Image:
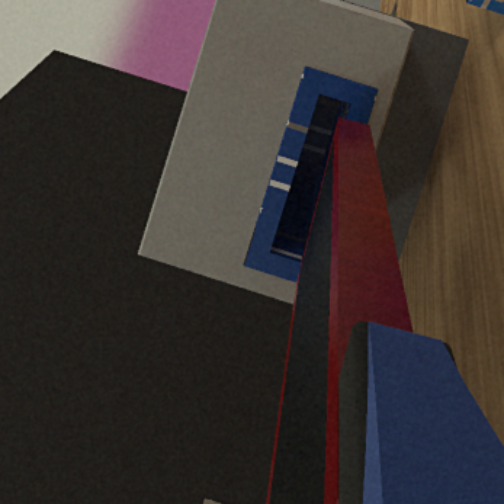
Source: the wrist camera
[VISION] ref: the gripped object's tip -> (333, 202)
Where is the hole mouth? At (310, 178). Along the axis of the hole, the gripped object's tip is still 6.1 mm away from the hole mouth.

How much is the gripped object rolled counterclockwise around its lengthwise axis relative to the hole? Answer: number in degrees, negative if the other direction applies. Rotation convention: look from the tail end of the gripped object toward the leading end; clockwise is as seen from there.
3

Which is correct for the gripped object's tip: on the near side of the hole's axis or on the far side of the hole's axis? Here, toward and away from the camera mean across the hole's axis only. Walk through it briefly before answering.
Leading end at (333, 202), hole at (310, 178)
Gap along the axis ≈ 6.1 mm
Pushed straight in, it lands at (333, 194)
Its miss has a component of 14.4 px to the far side
Scale that way ≈ 3.1 px/mm
Offset = 14.4 / 3.1 = 4.6 mm
So: far side

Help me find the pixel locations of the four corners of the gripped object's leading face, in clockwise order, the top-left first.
(340, 119), (366, 126), (325, 285), (300, 279)

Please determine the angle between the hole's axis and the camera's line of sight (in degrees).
21

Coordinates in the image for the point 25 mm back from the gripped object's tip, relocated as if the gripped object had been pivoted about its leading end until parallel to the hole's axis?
(332, 243)
